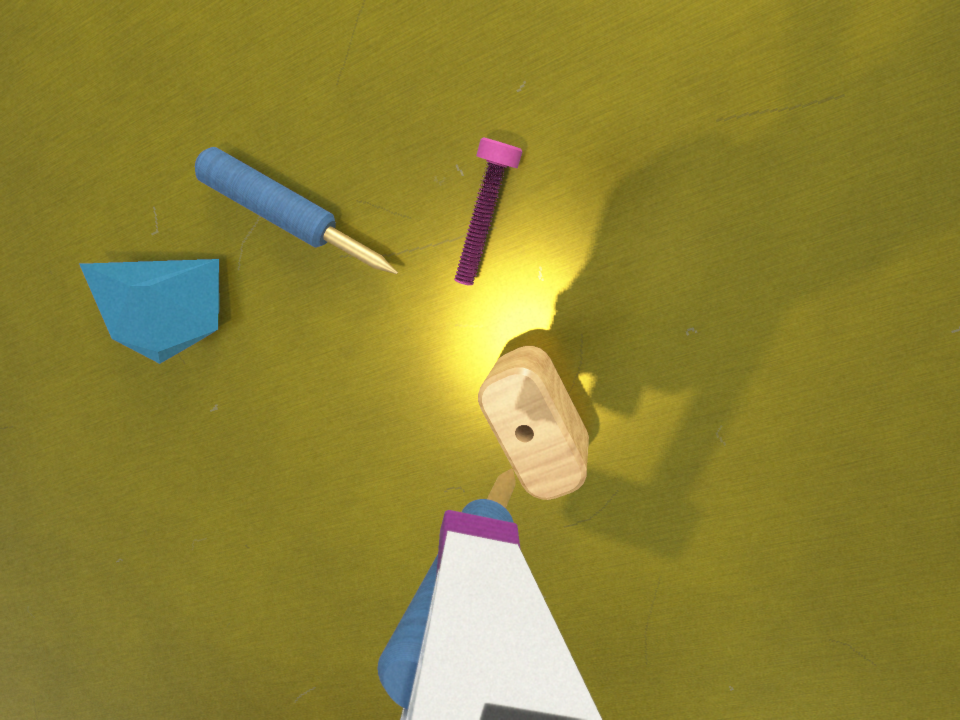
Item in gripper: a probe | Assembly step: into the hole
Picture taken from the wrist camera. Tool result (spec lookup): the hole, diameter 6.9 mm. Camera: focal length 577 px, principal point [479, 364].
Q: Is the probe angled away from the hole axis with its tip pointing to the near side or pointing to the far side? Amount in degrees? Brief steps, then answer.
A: If it were straight, the probe would be seen about 29° from end-on
It's seen about 28° from end-on
Its back end leans 29 - 28 = 1° to the near side, so its tip points to the far side
Final answer: 1° to the far side
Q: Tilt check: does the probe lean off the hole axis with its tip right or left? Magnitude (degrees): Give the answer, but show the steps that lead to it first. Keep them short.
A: Tip at [511, 469]
50 mm back along its center line: [469, 560]
If it were straight, that would be at [479, 567]
The difference has a component of 11.2 px left
At about 4.28 px/mm, that's 11.2 / 4.28 = 2.6 mm
Its back end leans asin(2.6 / 50) = 3° that way, so its tip points right
Final answer: 3° right
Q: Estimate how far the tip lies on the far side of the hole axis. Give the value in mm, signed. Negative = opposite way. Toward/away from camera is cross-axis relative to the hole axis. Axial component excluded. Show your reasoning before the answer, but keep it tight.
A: Tip at [511, 469], hole at [524, 433]
Gap along the axis ≈ 26.3 mm
Pushed straight in, it lands at [523, 435]
Its miss has a component of 2.5 px to the far side
Scale that way ≈ 2.54 px/mm
Offset = 2.5 / 2.54 = 1.0 mm
Final answer: 1.0
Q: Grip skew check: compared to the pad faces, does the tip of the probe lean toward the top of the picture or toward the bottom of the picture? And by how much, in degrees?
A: 0°
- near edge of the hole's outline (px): [527, 425]
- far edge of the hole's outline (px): [521, 441]
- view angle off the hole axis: 25°
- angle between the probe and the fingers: 16°
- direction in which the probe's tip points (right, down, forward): [0.25, -0.26, 0.93]
